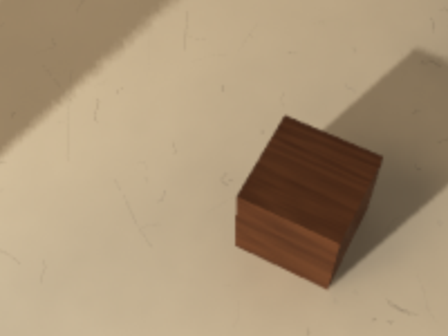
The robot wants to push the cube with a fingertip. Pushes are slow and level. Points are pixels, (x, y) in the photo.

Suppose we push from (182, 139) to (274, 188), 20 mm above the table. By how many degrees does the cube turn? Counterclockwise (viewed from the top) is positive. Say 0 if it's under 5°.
0
